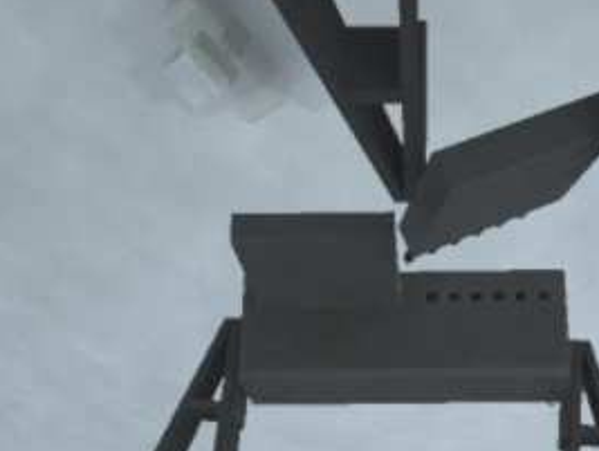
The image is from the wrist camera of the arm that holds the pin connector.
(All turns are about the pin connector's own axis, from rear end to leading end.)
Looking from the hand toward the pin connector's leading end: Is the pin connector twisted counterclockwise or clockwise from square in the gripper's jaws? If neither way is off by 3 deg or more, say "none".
Counterclockwise
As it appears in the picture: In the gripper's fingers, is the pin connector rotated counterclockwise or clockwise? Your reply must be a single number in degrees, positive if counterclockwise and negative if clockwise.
26
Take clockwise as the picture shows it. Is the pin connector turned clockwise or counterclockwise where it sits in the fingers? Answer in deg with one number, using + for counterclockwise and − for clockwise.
26
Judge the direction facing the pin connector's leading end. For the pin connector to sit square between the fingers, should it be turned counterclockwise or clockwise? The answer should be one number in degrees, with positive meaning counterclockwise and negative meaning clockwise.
26
